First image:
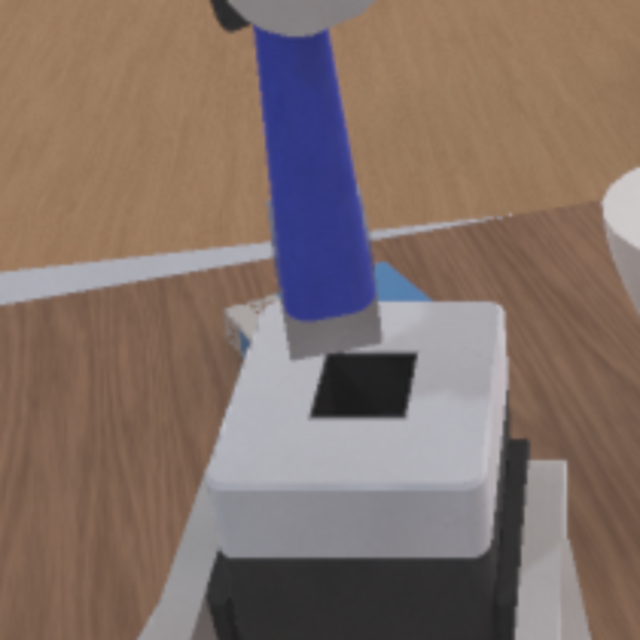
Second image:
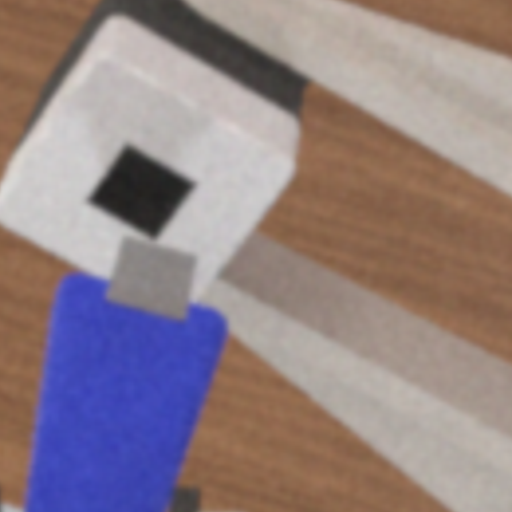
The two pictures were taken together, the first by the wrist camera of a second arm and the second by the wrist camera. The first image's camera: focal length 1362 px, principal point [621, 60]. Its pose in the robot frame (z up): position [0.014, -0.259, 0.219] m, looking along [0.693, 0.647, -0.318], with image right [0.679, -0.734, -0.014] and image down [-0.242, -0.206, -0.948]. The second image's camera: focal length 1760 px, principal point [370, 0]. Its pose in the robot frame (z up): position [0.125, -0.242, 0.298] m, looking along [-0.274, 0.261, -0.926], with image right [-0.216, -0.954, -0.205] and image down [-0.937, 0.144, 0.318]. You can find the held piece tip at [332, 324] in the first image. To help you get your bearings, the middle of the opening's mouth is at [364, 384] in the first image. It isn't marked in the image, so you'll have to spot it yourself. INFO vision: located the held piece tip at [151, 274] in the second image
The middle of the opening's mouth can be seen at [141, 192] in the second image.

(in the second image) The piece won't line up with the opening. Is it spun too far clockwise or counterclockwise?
It's spun 16.4° too far counterclockwise.
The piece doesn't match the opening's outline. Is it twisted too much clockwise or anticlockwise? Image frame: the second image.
anticlockwise
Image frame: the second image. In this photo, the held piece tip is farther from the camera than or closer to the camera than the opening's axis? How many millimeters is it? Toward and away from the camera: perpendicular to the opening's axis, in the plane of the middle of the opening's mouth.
farther, 2 mm
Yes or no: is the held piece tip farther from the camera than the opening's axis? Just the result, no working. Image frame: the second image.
yes
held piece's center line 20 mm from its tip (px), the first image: [300, 96]
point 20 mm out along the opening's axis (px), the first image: [338, 180]
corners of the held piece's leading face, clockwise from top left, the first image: [283, 304], [371, 288], [383, 345], [290, 363]
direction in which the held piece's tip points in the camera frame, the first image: [0.00, 0.86, 0.51]
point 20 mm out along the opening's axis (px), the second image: [105, 323]
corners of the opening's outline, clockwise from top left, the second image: [126, 141], [198, 183], [155, 242], [84, 201]
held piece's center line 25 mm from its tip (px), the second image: [104, 466]
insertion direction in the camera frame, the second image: [0.03, -0.42, 0.91]
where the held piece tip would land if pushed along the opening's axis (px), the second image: [165, 217]
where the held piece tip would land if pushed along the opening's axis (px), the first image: [345, 413]
